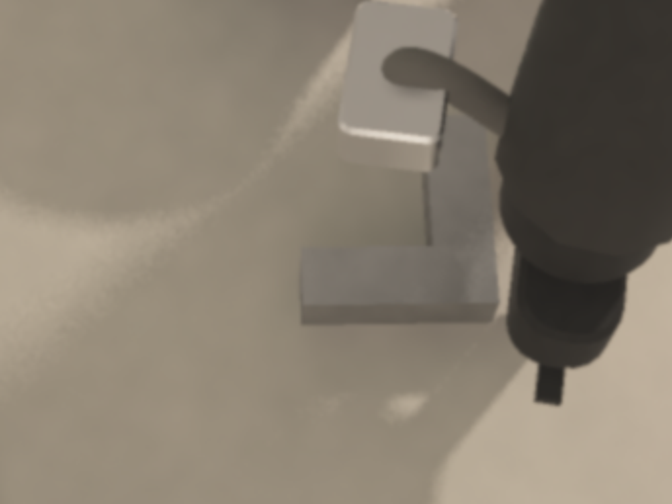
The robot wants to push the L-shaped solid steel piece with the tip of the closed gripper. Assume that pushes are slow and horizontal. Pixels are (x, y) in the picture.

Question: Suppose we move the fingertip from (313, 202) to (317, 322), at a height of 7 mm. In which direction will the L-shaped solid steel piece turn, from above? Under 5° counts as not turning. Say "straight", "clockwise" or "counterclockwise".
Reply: counterclockwise

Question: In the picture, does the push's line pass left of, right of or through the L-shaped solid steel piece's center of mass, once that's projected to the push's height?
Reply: Left of it

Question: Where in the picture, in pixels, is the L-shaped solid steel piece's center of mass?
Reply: (423, 243)
